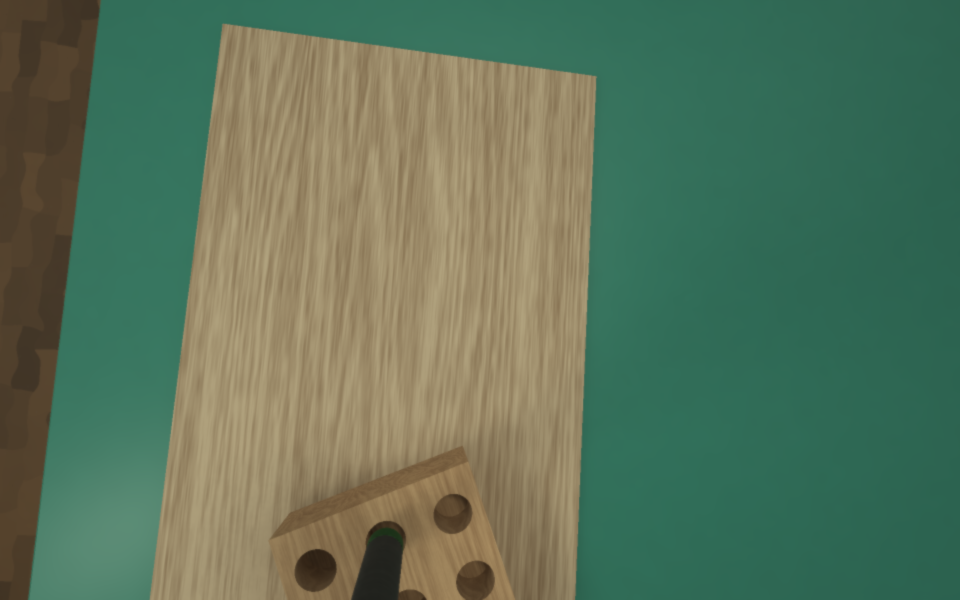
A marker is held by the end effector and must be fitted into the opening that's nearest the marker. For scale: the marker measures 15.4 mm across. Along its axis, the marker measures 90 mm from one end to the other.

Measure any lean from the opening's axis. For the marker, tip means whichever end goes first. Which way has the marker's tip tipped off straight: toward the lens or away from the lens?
Away from the lens, by 2°.

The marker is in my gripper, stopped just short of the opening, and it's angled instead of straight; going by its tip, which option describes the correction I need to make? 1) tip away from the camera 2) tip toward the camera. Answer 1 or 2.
2

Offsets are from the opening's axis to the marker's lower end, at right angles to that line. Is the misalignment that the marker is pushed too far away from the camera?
No

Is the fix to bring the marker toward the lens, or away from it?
Away from the lens, 1.5 mm.
